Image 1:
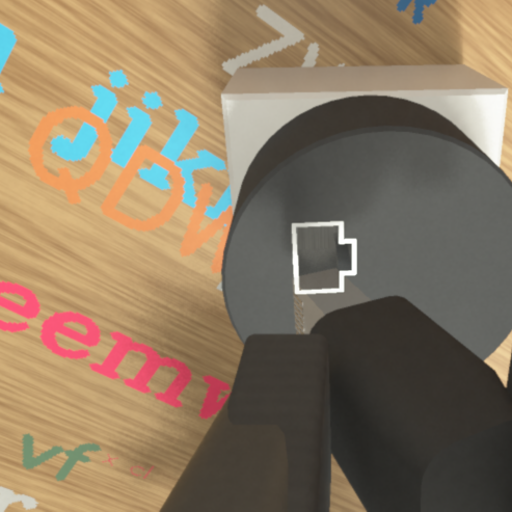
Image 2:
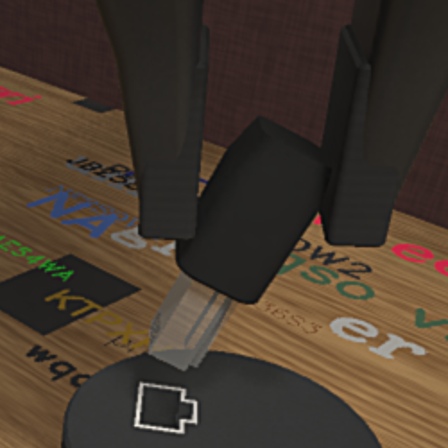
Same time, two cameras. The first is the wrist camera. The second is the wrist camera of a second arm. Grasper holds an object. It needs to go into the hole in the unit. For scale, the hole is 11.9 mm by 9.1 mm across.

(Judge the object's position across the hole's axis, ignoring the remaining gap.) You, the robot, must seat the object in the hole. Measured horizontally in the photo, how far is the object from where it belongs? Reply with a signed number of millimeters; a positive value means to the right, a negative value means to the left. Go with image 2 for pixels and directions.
-0.8 mm
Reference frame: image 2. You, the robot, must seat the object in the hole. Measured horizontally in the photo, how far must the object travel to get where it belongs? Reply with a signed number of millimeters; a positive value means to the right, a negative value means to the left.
+0.8 mm
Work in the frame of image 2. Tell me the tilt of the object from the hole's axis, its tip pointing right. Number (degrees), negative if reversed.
-20
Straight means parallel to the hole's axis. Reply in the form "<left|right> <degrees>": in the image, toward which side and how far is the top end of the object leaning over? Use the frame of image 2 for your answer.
right 20
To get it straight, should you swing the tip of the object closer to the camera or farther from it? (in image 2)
farther
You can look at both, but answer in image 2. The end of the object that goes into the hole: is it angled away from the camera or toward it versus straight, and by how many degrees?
Toward the camera, 7°
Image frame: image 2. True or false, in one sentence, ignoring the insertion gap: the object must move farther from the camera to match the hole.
True, it must move farther from the camera.
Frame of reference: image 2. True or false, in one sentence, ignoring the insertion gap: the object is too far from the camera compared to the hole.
False, it is not too far from the camera.
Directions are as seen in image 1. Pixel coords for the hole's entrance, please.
(318,258)
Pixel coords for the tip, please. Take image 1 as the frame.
(315,308)
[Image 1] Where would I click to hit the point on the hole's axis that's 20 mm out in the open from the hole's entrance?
(323,331)
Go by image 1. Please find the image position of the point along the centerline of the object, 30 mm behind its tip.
(430,441)
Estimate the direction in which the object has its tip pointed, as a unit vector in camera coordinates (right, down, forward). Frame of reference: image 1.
[-0.44, -0.27, 0.86]
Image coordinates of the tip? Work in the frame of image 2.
(166,347)
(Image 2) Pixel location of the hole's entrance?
(160,407)
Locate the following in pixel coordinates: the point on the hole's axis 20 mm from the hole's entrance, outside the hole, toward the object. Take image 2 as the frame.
(178,307)
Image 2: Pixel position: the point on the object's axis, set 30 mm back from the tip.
(267,186)
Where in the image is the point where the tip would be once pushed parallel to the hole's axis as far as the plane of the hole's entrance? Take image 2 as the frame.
(155,410)
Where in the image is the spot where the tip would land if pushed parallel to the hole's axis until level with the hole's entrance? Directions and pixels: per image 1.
(313,264)
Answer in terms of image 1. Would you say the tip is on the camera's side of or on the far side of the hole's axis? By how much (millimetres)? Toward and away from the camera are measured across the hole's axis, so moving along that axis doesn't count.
Far side, 1.1 mm
